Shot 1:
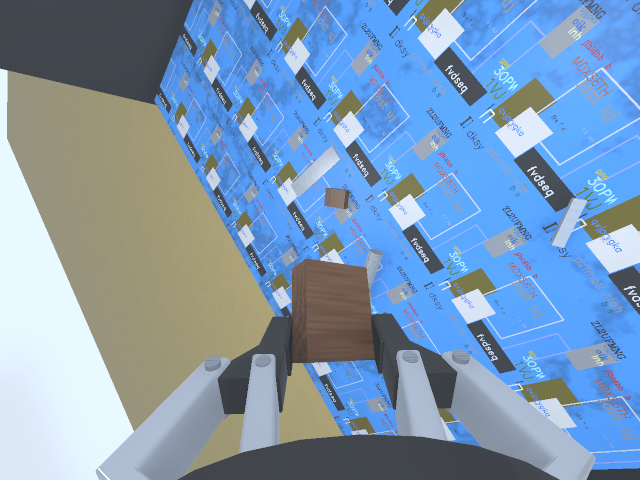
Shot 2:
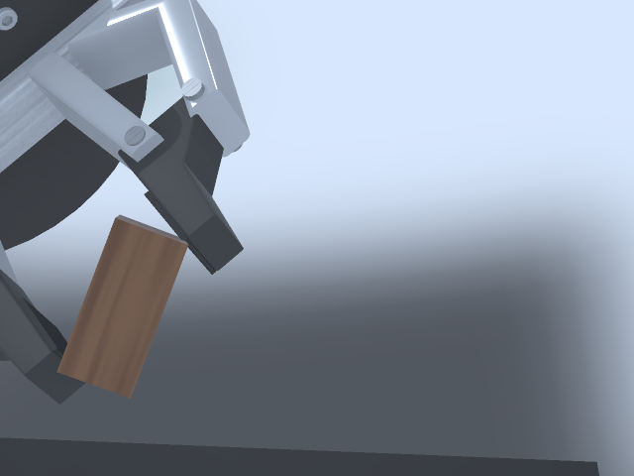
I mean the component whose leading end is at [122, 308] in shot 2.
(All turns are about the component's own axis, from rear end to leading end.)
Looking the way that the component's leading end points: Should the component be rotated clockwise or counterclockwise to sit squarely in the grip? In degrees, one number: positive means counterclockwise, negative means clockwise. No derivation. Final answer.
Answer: 29.1
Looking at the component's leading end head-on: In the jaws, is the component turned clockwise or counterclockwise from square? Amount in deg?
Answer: 29.1 degrees counterclockwise
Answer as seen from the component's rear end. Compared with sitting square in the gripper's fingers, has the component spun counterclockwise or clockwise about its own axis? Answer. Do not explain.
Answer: clockwise
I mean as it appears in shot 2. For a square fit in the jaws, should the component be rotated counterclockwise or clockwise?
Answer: clockwise
